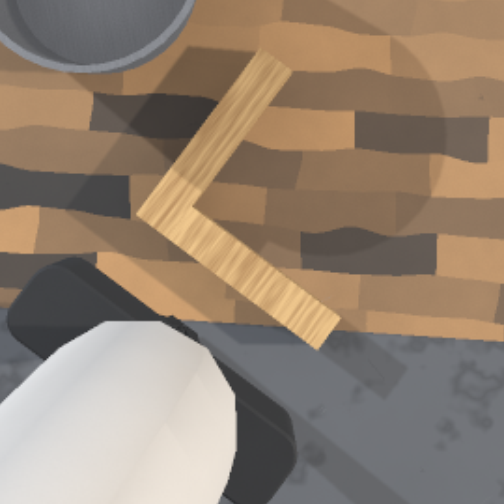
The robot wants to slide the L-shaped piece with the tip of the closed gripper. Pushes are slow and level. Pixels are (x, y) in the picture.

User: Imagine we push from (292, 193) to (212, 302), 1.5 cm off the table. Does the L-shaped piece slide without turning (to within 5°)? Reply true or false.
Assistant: false
